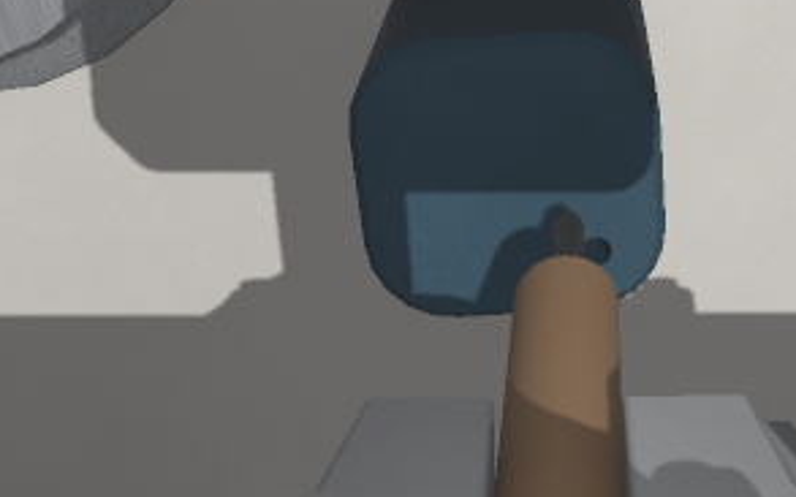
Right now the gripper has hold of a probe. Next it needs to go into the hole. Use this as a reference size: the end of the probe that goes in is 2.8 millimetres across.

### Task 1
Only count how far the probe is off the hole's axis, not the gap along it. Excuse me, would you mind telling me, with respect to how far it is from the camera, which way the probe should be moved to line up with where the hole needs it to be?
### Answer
Farther from the camera

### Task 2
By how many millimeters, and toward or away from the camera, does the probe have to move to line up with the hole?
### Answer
7.5 mm away from the camera.

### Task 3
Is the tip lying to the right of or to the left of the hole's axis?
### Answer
left

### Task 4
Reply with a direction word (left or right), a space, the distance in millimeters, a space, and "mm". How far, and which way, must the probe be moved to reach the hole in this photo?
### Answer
right 2.6 mm

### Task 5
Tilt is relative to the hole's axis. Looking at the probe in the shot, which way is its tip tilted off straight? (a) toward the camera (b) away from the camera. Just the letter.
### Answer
a
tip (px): (570, 210)
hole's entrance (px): (596, 251)
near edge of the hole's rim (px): (596, 237)
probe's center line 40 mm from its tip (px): (562, 414)
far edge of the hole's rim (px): (596, 265)
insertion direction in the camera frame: [-0.02, -0.44, 0.90]
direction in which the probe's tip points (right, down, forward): [-0.01, -0.47, 0.88]
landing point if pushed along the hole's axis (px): (570, 185)
